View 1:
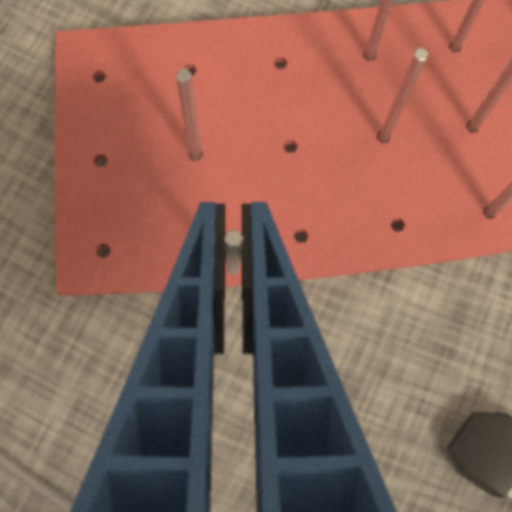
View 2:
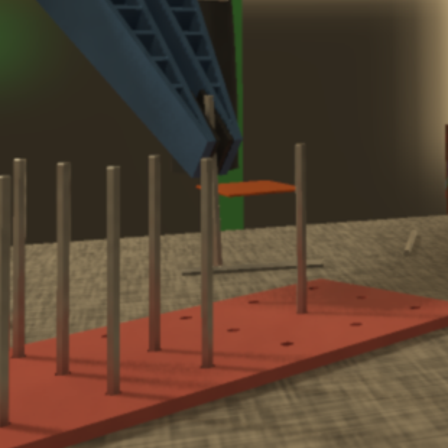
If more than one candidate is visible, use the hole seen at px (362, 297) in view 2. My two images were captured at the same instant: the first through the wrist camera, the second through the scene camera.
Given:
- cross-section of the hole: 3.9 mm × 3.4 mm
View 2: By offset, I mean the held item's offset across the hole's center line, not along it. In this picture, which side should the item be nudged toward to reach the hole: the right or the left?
It should be nudged toward the right.

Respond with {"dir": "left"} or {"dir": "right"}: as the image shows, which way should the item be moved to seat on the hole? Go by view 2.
{"dir": "right"}

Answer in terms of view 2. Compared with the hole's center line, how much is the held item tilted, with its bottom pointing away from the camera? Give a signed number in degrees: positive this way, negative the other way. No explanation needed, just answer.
-4

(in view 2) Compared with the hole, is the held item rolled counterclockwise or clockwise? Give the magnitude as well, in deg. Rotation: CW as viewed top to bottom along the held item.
Unclear from this view: probably between 28° clockwise and 3° counterclockwise. A closer look or another angle would help.
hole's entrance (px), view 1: (100, 160)
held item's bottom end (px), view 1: (233, 269)
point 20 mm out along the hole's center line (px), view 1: (87, 133)
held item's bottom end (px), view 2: (218, 265)
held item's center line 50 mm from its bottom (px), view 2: (209, 104)
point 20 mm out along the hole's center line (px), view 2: (361, 232)
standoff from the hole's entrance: 11.2 mm
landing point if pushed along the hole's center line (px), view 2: (218, 302)
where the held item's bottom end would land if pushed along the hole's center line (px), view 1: (233, 277)
